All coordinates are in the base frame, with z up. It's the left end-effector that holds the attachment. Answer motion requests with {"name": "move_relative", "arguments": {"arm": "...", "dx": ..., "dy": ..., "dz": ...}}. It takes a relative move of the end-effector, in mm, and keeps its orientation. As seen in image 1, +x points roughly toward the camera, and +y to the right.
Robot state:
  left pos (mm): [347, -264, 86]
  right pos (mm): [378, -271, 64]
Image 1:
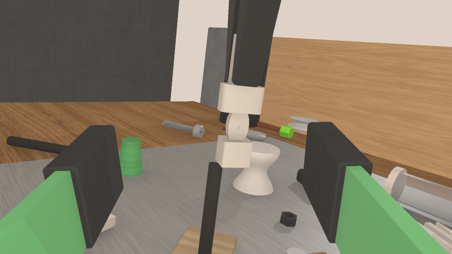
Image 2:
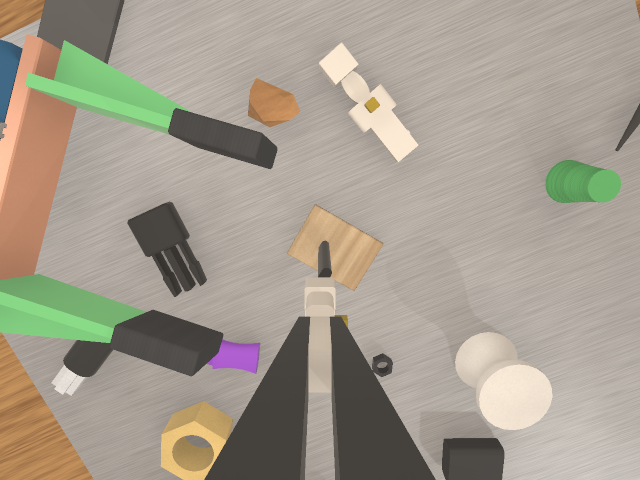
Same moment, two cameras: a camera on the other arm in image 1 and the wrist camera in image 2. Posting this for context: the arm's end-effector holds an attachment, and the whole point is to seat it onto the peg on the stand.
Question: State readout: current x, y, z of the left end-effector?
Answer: [347, -264, 86]
